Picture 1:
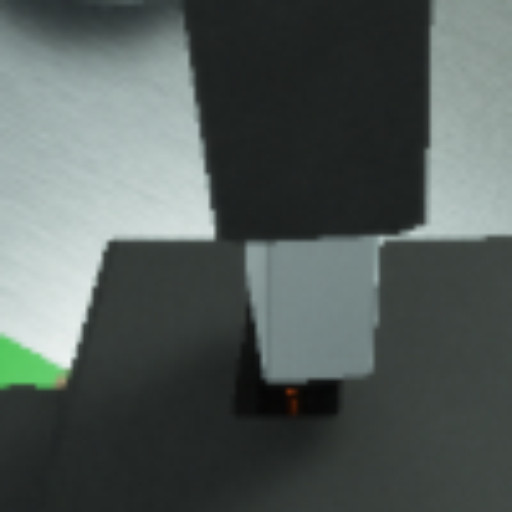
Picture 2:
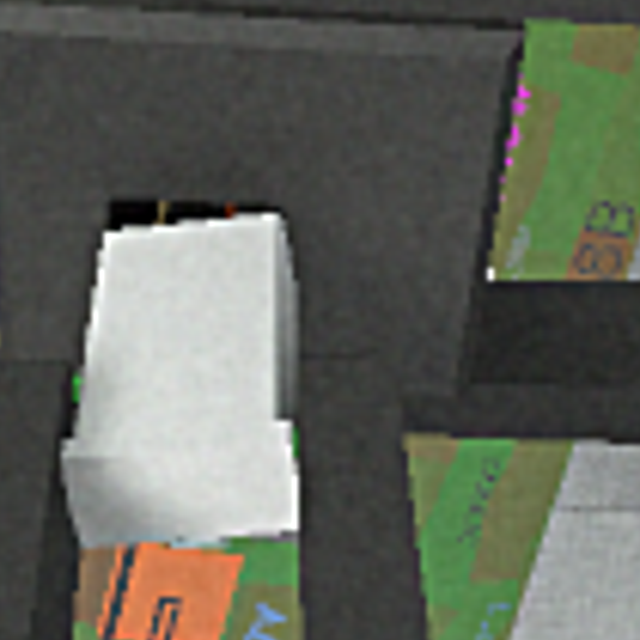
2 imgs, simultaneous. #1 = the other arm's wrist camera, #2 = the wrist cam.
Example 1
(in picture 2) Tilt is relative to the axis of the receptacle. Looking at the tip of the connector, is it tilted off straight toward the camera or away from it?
Away
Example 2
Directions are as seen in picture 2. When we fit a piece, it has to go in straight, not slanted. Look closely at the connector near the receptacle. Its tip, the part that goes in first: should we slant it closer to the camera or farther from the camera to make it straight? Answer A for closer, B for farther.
A
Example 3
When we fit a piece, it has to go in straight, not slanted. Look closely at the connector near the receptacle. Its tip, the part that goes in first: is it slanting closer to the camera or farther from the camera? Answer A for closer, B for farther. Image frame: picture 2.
B
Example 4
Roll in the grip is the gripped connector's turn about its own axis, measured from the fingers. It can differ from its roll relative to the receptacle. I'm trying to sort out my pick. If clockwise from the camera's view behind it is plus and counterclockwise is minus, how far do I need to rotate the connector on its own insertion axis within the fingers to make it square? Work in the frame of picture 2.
6°
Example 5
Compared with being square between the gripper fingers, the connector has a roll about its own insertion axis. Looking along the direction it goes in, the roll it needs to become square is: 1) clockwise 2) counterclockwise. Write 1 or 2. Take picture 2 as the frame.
1
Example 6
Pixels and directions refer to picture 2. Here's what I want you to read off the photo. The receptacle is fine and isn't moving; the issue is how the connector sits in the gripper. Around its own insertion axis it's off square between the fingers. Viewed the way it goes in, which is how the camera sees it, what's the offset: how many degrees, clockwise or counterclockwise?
6 degrees counterclockwise
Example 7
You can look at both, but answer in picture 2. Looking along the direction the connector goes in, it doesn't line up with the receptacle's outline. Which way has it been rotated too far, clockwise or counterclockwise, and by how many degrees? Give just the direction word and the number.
counterclockwise 11
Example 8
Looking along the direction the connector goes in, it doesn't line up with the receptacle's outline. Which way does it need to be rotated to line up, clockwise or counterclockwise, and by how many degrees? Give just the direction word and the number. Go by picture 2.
clockwise 11
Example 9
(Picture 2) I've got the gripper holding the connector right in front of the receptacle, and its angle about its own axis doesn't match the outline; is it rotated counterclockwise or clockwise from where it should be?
It's rotated 11° counterclockwise from where it should be.
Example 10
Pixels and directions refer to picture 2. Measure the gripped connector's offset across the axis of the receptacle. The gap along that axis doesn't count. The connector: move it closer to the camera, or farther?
Farther
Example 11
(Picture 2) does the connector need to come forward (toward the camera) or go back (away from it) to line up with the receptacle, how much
back, 1.6 mm
